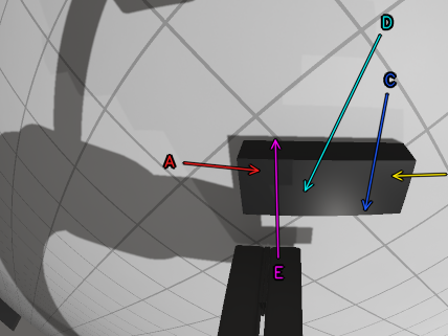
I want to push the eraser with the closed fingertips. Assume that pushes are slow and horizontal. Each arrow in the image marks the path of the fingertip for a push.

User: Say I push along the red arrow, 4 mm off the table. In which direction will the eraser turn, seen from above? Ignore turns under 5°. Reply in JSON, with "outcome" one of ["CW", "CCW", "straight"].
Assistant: {"outcome": "straight"}
